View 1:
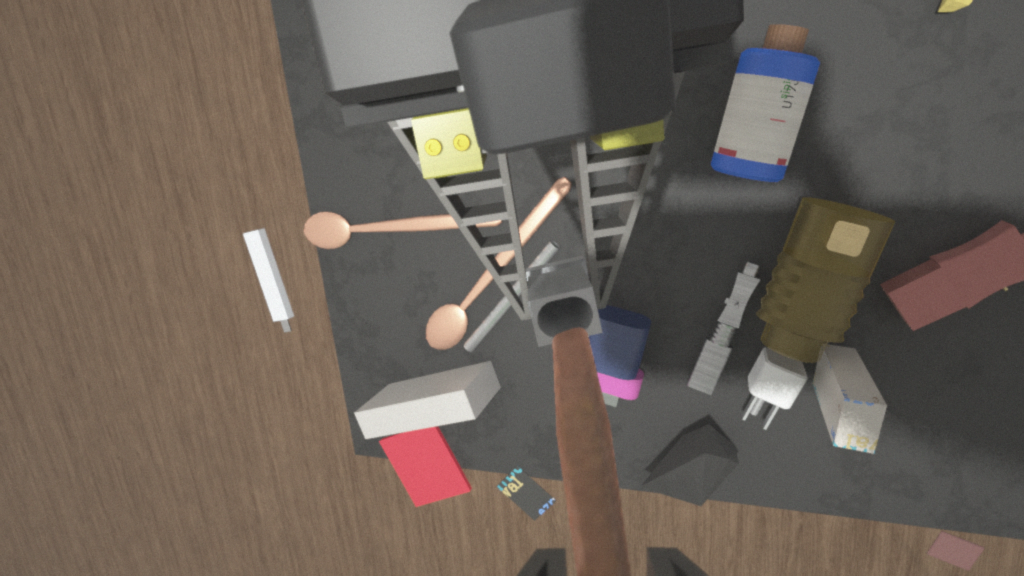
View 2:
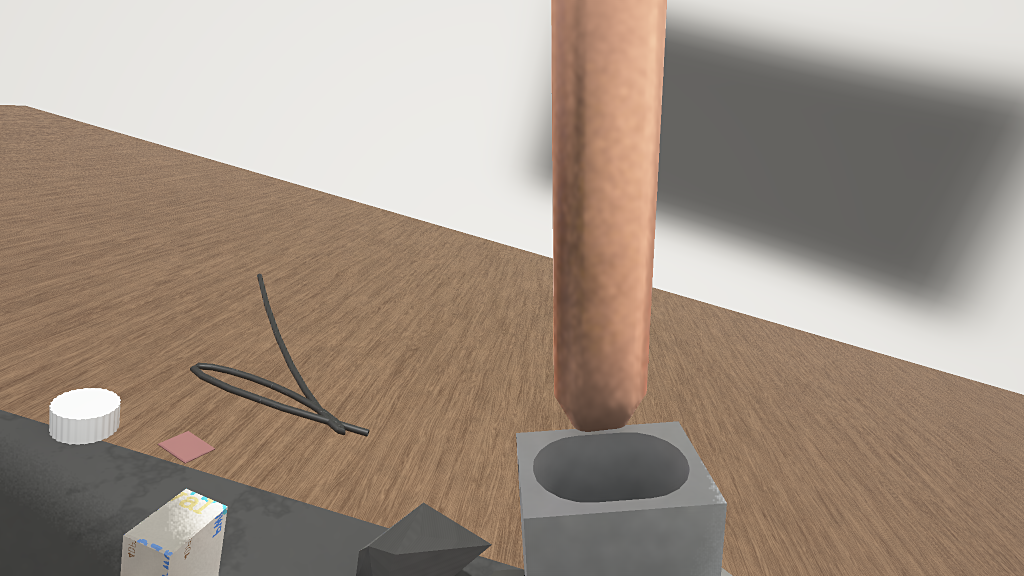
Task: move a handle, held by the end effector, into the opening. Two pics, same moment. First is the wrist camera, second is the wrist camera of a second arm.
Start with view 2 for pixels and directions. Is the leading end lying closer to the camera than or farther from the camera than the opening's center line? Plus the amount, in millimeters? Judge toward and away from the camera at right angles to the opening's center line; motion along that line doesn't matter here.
4.9 mm farther
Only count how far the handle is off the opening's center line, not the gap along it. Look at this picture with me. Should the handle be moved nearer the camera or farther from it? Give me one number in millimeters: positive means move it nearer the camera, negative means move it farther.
+4.9 mm
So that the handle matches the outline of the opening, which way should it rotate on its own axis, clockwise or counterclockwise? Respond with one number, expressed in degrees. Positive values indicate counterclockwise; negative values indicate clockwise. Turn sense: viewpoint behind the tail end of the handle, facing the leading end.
-6.3
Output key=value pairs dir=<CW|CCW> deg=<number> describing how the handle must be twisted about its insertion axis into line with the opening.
dir=CW deg=6.3
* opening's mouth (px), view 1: (565, 317)
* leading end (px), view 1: (569, 335)
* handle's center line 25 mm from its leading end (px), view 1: (574, 365)
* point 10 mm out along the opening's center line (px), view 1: (567, 327)
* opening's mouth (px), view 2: (610, 464)
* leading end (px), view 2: (599, 422)
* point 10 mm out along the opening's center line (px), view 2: (610, 381)
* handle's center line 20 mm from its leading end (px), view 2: (603, 253)
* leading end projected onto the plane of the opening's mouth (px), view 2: (599, 437)
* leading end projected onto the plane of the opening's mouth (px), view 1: (569, 333)
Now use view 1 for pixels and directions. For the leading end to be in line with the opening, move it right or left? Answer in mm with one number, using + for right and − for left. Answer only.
-0.2
